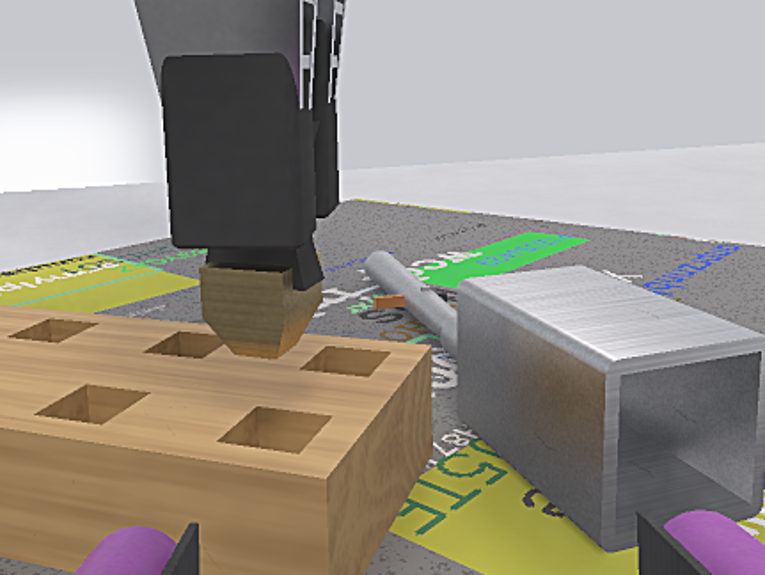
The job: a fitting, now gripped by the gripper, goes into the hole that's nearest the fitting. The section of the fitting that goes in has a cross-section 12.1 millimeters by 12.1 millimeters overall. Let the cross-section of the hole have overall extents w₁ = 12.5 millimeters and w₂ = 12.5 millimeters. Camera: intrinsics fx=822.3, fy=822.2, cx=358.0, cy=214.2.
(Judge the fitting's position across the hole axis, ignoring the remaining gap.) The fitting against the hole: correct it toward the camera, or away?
away

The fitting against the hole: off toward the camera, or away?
toward the camera

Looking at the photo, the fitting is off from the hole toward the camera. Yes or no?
Yes

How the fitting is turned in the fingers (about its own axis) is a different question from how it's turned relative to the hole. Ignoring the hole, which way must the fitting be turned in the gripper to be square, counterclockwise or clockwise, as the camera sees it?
It must be turned counterclockwise in the gripper.

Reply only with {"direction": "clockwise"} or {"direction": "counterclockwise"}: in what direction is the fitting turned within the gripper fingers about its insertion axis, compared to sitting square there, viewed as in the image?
{"direction": "clockwise"}

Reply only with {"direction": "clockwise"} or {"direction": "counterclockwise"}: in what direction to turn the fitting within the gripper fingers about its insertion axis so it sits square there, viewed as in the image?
{"direction": "counterclockwise"}

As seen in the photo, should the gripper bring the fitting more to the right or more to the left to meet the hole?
It should bring it more to the right.

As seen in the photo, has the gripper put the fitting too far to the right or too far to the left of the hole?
It has put it too far to the left.
